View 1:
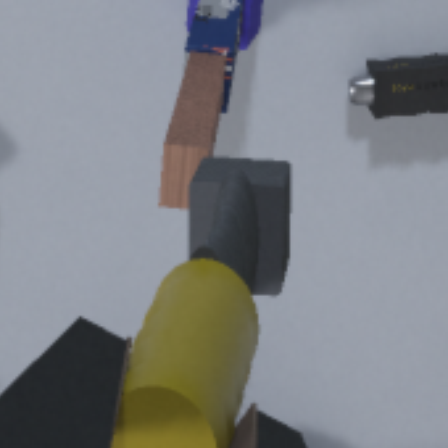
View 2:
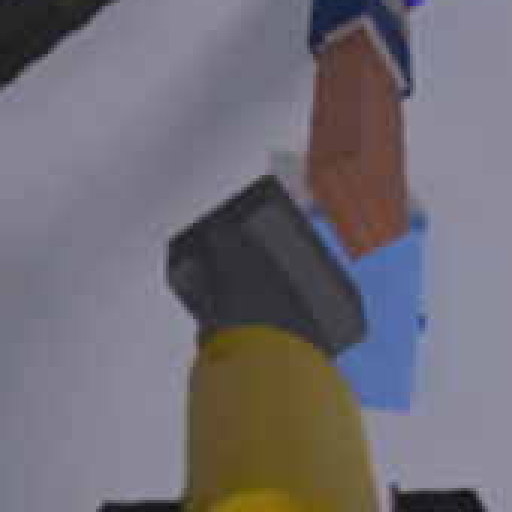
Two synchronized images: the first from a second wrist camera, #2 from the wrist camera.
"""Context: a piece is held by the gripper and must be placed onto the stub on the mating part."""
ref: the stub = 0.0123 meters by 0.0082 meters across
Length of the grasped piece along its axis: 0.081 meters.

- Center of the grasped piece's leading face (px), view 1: (245, 211)
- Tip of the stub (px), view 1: (183, 178)
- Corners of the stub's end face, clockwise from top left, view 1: (163, 143), (208, 149), (202, 211), (158, 206)
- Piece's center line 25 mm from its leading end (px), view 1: (225, 269)
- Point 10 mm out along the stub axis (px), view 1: (178, 198)
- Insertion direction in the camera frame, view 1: [0.02, -0.44, 0.90]
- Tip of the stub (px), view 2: (356, 208)
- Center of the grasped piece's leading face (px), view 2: (265, 269)
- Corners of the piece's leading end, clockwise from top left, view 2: (163, 241), (271, 168), (364, 296), (259, 366)
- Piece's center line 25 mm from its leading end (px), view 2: (271, 344)
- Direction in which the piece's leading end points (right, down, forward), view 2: [-0.11, -0.39, 0.91]
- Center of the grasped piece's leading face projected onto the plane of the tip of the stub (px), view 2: (269, 241)
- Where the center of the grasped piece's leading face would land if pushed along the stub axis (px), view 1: (247, 192)

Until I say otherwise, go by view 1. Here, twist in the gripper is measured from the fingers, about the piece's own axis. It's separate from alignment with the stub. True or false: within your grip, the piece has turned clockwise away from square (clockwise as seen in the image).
False

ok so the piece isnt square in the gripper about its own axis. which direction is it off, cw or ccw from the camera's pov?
ccw

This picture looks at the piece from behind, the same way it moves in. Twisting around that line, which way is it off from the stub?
Counterclockwise.

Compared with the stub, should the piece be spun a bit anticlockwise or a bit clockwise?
clockwise

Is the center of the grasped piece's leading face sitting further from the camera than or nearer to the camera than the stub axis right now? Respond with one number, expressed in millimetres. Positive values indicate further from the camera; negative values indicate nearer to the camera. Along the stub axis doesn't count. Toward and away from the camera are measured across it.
0.6

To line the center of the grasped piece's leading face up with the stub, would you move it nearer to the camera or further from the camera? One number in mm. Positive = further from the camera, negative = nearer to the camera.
-0.6

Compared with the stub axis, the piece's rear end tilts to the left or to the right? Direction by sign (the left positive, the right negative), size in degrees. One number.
5.3

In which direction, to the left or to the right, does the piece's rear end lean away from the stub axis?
Left

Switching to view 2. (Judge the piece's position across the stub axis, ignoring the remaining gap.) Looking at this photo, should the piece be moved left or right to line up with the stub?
It should be moved right.

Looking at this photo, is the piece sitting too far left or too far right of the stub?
It's sitting too far left.
